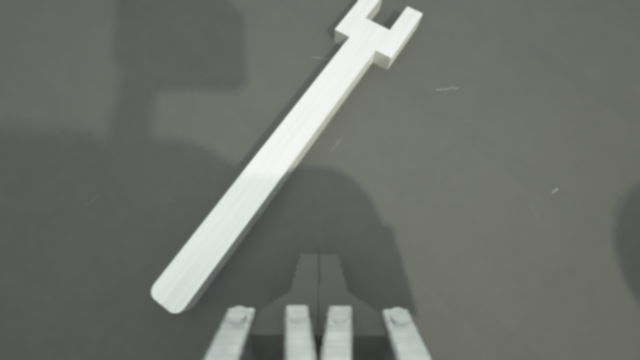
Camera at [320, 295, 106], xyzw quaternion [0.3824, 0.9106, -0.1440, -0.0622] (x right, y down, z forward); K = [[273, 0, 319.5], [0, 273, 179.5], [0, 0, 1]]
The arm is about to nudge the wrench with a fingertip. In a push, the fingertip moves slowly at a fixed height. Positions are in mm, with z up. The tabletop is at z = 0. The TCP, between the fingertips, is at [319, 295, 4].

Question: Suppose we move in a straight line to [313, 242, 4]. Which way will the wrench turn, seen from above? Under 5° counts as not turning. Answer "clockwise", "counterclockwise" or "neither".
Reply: clockwise

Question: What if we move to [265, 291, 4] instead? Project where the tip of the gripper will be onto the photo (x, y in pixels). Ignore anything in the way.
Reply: [405, 159]

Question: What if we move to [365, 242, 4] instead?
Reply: [125, 255]
